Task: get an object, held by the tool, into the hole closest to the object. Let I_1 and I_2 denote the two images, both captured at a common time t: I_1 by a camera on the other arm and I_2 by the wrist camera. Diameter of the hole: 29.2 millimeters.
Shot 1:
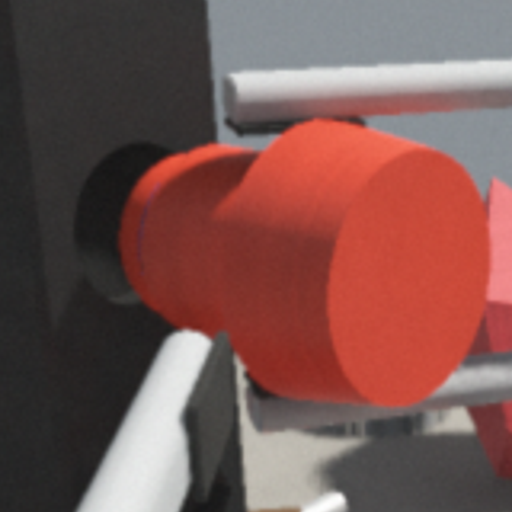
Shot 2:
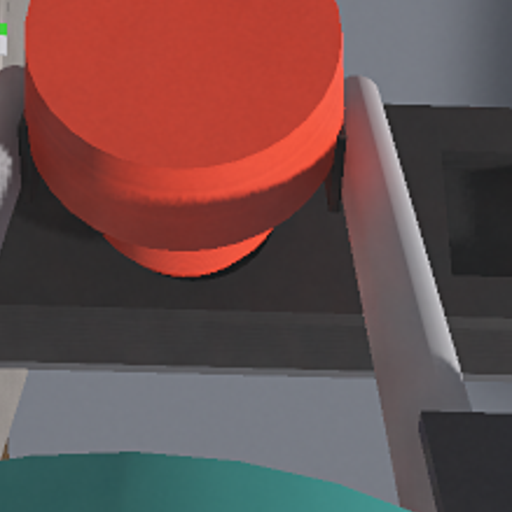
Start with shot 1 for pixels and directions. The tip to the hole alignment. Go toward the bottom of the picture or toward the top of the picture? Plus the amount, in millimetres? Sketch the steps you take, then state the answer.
Tip at (181, 235), hole at (141, 225)
Gap along the axis ≈ 7.3 mm
Pushed straight in, it lands at (154, 230)
Its miss has a component of 3.0 px toward the bottom of the picture
Scale that way ≈ 5.6 px/mm
Offset = 3.0 / 5.6 = 0.5 mm
Final answer: Up, 0.5 mm
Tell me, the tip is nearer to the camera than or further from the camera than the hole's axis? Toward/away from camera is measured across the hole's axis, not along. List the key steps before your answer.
Shot 1: tip at (181, 235), hole at (141, 225)
Shot 2: tip at (186, 200), hole at (195, 203)
Let g be the gap along the axis, d the offset away from shot 1's camera, and s the offset downward in shot 1
s ≈ 0.5 mm
In shot 1 it looks 7.1 mm out along the axis: 0.65 g + 0.76 d = 7.1
In shot 2 it looks 0.6 mm out along the axis: 0.41 g - 0.85 d + 0.32 s = 0.6
Solving: g = 7.4 mm, d = 3.0 mm
Final answer: Further
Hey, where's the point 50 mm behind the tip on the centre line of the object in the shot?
(400, 277)
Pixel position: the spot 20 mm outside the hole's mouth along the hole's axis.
(219, 239)
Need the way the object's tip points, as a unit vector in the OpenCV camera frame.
[-0.81, -0.21, 0.55]
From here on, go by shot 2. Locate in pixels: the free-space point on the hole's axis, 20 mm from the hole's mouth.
(195, 152)
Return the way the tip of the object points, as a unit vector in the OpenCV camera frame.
[-0.02, 0.47, 0.88]
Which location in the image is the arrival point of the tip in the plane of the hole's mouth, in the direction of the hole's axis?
(186, 217)
